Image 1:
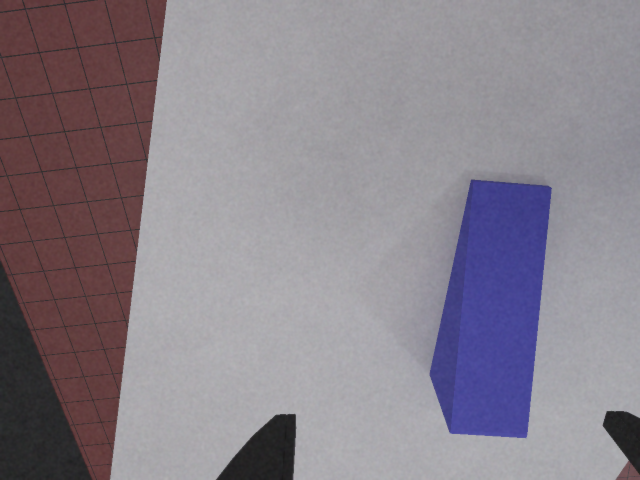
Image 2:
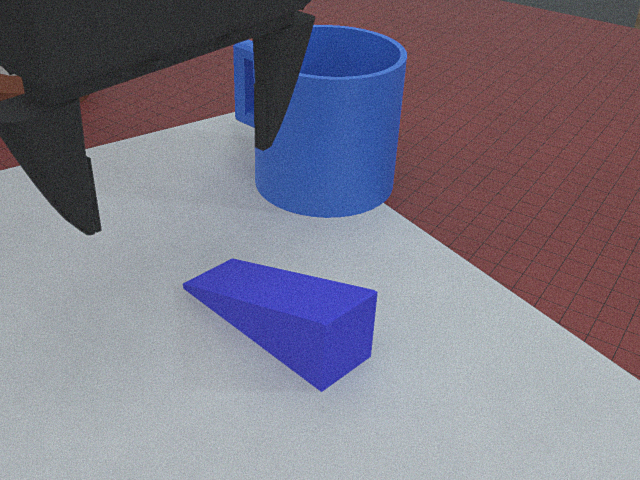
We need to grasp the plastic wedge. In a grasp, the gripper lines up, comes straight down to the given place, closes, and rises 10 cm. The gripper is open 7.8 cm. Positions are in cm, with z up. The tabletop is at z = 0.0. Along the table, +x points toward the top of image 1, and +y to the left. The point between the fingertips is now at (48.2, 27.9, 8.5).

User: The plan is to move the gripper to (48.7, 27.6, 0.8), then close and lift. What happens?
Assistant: A finger hits the plastic wedge on the way in.

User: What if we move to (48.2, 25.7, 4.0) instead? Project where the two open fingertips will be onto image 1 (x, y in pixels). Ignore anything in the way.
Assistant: (367, 322) and (594, 320)

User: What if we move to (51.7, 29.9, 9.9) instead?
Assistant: (190, 337) and (585, 334)
